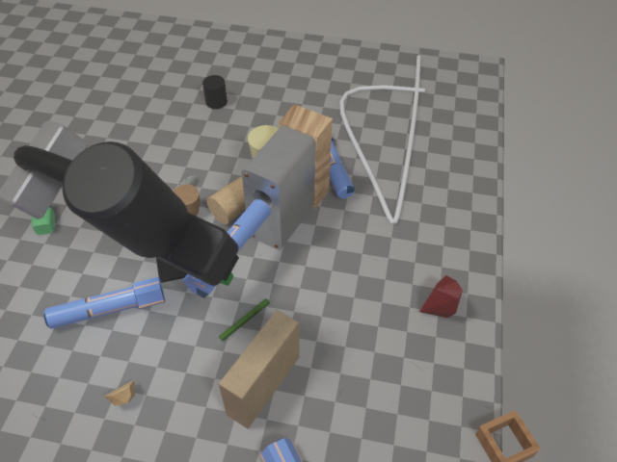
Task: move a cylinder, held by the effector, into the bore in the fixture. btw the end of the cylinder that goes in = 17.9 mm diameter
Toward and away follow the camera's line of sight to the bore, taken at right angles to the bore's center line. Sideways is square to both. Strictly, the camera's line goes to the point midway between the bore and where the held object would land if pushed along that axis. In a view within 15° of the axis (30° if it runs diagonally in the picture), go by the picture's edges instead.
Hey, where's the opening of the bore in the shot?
(262, 198)

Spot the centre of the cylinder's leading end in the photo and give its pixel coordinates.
(263, 206)

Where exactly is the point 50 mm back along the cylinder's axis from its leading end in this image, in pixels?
(229, 246)

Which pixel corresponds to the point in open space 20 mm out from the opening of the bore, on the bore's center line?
(249, 214)

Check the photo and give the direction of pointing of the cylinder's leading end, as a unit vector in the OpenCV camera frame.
[0.49, -0.67, 0.56]

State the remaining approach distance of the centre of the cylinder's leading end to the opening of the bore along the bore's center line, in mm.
3.6 mm

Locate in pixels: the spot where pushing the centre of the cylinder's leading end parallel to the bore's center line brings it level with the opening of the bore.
(265, 203)

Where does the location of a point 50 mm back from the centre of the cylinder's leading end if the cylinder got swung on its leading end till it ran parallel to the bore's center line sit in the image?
(230, 247)

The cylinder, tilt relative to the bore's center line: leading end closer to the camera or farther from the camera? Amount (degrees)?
Farther, 1 degree

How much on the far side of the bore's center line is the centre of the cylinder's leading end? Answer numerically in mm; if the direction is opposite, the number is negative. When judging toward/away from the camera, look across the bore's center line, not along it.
2.3

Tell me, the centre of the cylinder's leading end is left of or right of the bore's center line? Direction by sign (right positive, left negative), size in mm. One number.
4.4

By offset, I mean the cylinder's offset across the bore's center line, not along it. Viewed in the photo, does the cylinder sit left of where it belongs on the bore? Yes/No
No

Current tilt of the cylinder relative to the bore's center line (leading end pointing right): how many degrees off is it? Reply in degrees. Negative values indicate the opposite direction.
1
